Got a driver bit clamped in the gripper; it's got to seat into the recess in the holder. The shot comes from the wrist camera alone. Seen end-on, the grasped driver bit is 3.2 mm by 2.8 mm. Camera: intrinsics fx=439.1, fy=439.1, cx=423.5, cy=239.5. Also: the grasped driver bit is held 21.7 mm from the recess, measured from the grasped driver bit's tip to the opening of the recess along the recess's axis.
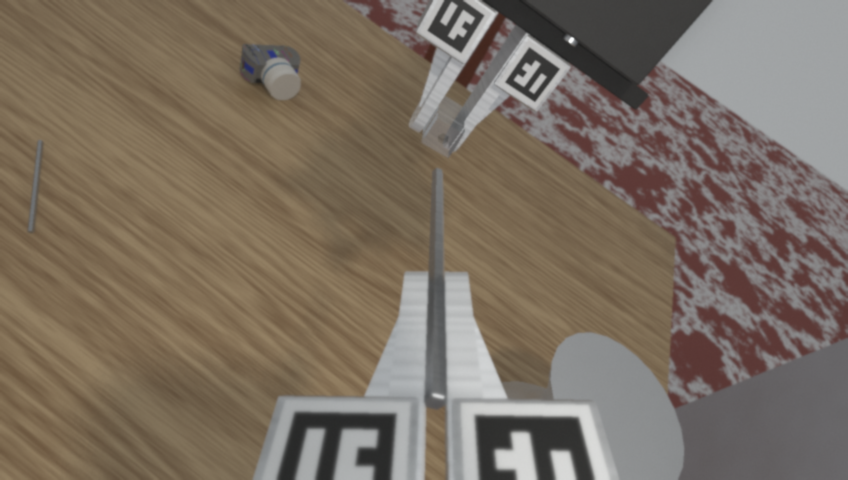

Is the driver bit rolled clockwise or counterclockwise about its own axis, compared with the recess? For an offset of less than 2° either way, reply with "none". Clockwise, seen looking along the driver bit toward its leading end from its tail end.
counterclockwise
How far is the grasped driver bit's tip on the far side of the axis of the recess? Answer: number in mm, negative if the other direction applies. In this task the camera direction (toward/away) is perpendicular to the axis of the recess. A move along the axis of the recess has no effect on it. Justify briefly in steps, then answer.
Leading end at [437, 172], recess at [443, 138]
Gap along the axis ≈ 21.7 mm
Pushed straight in, it lands at [439, 138]
Its miss has a component of 0.1 px toward the camera
Scale that way ≈ 2.91 px/mm
Offset = 0.1 / 2.91 = 0.0 mm
Final answer: 0.0
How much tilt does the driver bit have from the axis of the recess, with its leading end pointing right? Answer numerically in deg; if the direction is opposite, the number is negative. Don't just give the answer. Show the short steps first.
Leading end at [437, 172]
50 mm back along its center line: [436, 279]
If it were straight, that would be at [429, 304]
The difference has a component of 5.3 px right
At about 5.36 px/mm, that's 5.3 / 5.36 = 1.0 mm
Its tail end leans asin(1.0 / 50) = 1° that way, so its leading end points left
Final answer: -1
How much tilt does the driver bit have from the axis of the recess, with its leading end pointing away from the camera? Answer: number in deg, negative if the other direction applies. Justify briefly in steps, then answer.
If it were straight, the driver bit would be seen about 30° from end-on
It's seen about 23° from end-on
Its tail end leans 30 - 23 = 7° toward the camera, so its leading end points away from the camera
Final answer: 7
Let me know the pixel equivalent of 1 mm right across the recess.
3.1
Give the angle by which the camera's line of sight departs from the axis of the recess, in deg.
26°
